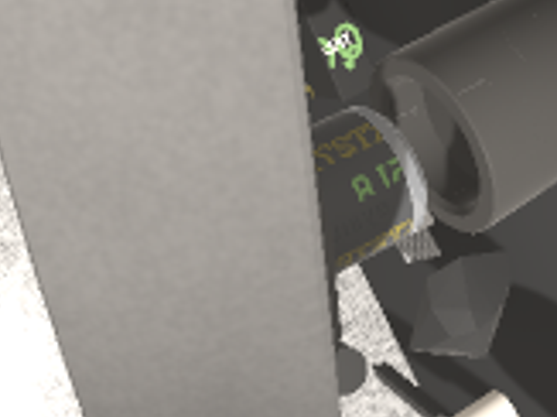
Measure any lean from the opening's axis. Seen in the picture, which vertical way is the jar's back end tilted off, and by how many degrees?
Up, 3°
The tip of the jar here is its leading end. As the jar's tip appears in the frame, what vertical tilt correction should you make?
Tip tilted up
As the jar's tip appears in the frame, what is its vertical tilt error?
Tip tilted down
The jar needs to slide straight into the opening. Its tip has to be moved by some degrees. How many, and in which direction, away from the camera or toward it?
3 degrees, toward the camera.
